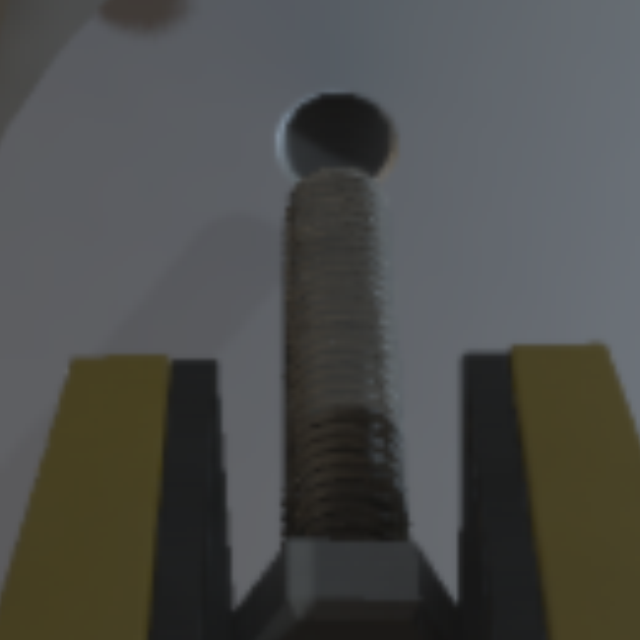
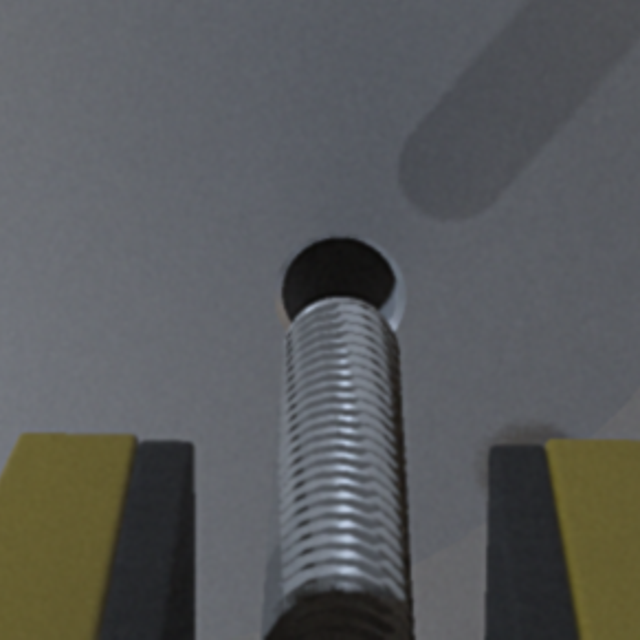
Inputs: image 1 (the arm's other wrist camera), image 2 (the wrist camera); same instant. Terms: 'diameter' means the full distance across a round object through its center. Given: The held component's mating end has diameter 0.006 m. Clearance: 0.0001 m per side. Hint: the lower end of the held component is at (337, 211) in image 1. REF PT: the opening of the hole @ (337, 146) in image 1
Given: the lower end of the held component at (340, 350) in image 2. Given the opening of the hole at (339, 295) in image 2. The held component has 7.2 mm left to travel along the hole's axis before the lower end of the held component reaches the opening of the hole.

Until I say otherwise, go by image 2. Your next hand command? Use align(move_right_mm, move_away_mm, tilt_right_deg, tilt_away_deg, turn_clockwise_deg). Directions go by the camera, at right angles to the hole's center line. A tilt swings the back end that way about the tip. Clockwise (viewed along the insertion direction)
align(-0.1, 0.1, 0, 0, 0)
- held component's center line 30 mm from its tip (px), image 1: (346, 546)
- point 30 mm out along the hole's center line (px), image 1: (345, 452)
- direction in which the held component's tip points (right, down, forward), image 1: [-0.02, -0.66, 0.75]
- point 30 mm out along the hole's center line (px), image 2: (335, 589)
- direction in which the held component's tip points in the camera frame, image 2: [0.01, -0.16, 0.99]
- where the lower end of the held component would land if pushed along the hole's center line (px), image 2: (341, 294)
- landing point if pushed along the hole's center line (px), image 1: (335, 147)
